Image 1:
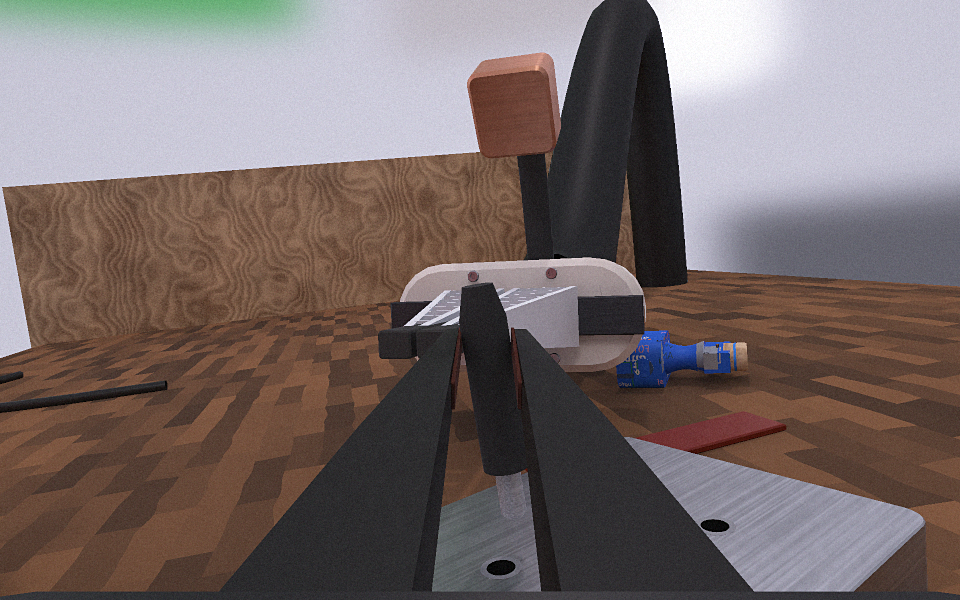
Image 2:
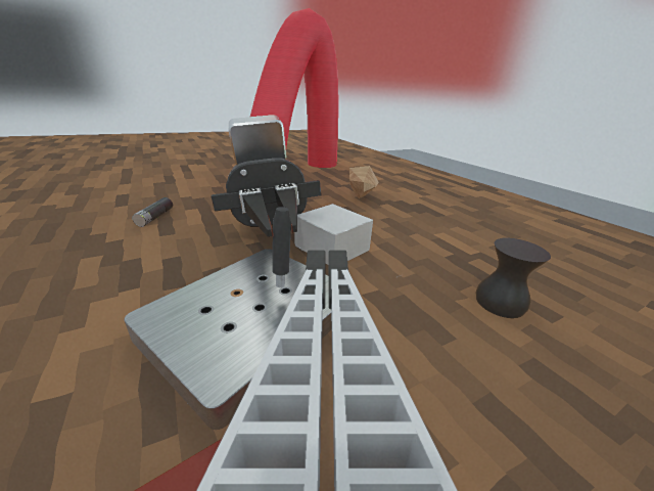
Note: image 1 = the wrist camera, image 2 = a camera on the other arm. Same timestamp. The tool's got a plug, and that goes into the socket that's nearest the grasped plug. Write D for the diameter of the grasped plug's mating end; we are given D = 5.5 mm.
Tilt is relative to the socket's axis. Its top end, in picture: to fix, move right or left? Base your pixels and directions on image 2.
left
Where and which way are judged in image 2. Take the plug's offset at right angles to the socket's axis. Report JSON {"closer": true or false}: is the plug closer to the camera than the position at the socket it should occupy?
{"closer": true}
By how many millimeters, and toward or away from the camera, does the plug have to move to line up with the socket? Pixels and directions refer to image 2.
6 mm away from the camera.
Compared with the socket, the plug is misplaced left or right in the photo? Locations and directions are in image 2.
Left
